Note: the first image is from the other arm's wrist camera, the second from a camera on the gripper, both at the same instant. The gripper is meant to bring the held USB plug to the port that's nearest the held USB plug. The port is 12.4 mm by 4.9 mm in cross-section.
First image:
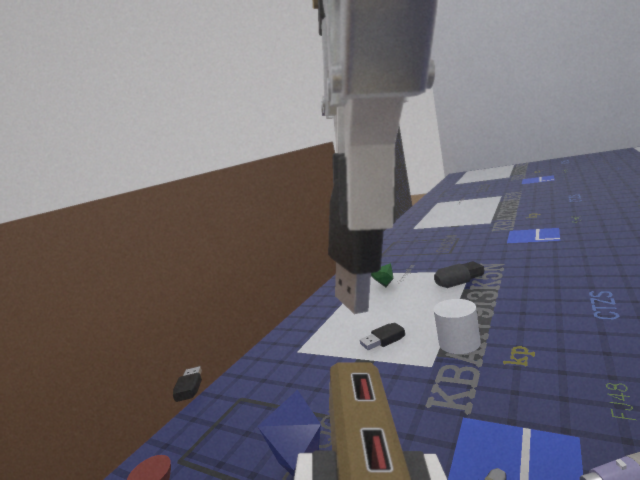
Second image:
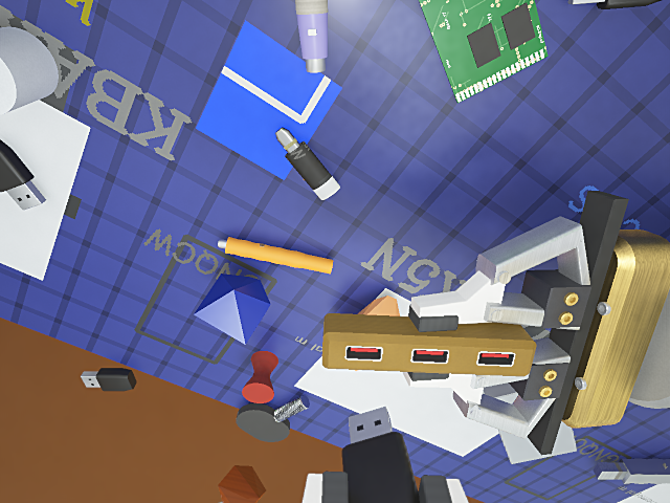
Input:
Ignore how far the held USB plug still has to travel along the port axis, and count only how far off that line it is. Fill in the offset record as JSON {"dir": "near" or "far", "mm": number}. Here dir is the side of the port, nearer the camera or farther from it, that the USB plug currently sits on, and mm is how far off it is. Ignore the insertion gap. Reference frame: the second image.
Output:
{"dir": "far", "mm": 4}
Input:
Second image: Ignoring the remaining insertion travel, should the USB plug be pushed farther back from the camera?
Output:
No.
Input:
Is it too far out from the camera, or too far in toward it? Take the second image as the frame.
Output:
Too far out from the camera, 4 mm.
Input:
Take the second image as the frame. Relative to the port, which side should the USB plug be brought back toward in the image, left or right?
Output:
Right
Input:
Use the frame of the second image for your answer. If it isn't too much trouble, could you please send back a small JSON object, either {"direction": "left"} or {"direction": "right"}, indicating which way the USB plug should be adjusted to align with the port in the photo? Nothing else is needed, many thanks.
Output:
{"direction": "right"}
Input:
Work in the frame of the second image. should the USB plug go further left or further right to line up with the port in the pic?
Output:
further right
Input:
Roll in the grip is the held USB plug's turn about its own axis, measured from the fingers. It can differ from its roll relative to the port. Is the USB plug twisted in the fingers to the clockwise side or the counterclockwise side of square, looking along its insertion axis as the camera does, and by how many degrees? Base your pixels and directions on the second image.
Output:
the counterclockwise side, 21 degrees
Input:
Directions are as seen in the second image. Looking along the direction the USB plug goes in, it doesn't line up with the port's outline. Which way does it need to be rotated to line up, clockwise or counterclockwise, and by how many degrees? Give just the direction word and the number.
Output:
clockwise 21
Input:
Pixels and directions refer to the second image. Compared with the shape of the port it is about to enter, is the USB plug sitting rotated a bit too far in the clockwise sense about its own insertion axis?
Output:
No
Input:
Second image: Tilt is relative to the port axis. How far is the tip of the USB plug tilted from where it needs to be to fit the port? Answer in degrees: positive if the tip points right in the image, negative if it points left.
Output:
-2°
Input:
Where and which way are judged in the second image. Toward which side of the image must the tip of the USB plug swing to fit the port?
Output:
Right
